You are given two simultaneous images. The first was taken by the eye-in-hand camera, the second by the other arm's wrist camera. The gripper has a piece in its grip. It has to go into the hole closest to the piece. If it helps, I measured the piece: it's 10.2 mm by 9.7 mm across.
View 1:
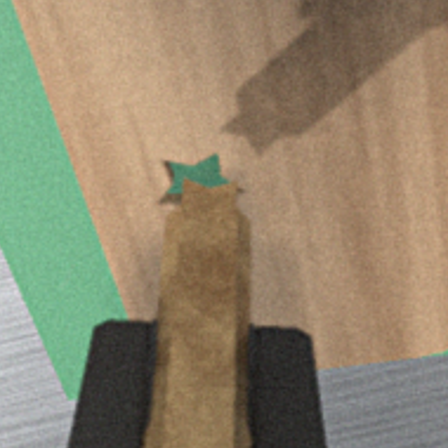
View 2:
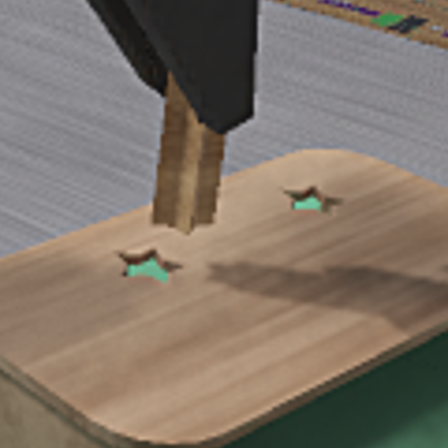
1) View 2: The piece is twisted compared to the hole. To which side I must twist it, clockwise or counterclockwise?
Counterclockwise
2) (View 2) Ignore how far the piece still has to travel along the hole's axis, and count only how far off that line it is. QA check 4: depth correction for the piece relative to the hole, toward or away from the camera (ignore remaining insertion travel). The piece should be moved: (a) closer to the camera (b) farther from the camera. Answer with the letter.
a
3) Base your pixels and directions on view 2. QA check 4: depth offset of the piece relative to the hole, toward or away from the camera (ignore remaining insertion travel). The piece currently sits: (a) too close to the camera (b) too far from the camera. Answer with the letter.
b
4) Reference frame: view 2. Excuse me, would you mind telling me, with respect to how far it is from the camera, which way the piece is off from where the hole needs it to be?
Too far from the camera
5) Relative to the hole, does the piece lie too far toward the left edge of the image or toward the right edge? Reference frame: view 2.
It lies too far toward the right edge.
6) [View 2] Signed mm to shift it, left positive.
4 mm
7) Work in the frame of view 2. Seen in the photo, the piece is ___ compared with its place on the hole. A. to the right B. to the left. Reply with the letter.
A
